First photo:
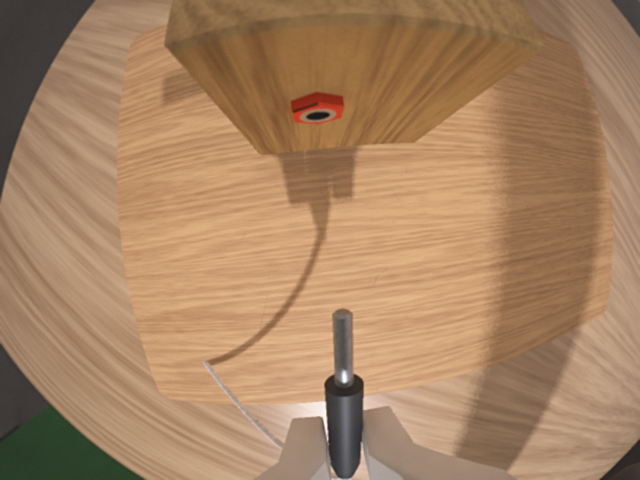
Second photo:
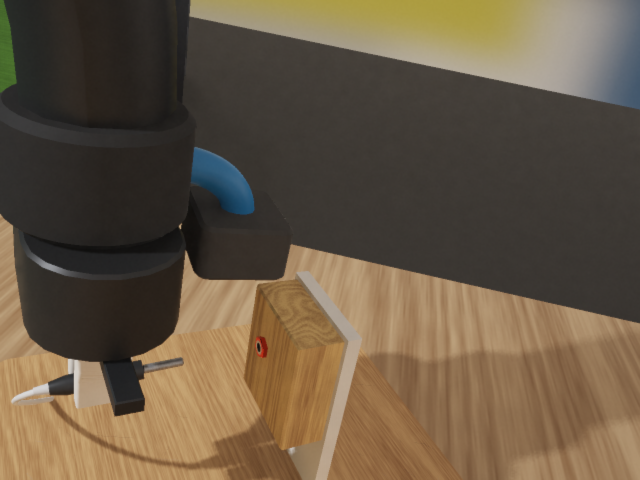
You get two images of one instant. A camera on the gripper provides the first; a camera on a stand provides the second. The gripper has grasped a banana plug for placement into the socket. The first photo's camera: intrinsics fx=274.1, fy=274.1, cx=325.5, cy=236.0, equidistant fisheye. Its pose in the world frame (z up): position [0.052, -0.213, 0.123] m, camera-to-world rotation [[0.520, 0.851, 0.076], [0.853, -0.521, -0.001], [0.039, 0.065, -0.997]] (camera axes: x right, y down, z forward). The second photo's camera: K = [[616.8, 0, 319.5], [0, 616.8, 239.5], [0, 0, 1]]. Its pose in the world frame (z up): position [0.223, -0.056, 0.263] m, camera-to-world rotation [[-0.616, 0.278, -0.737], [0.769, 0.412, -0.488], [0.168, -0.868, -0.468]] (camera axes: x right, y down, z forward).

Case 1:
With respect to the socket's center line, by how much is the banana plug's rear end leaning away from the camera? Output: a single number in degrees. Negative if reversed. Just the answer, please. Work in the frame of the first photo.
6

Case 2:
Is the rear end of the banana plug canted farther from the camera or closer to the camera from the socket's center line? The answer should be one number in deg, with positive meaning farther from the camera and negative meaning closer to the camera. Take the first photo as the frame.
6

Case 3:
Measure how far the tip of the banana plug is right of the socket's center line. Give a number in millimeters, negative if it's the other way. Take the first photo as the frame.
0.6

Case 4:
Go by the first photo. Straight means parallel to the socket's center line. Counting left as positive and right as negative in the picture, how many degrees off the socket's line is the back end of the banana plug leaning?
4°

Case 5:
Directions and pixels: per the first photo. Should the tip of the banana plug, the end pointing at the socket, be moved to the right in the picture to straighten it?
No
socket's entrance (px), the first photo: (318, 115)
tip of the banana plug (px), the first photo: (342, 311)
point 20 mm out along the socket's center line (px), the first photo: (329, 221)
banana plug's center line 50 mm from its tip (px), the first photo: (345, 462)
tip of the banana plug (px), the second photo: (183, 361)
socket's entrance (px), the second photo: (258, 347)
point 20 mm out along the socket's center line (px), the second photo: (219, 354)
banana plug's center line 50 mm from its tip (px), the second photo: (65, 385)
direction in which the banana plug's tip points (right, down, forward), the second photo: [0.92, -0.13, 0.37]
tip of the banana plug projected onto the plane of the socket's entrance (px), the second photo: (259, 348)
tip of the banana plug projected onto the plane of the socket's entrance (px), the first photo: (321, 115)

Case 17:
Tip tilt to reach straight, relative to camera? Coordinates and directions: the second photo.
6° away from the camera.

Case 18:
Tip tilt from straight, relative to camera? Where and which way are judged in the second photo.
6° toward the camera.
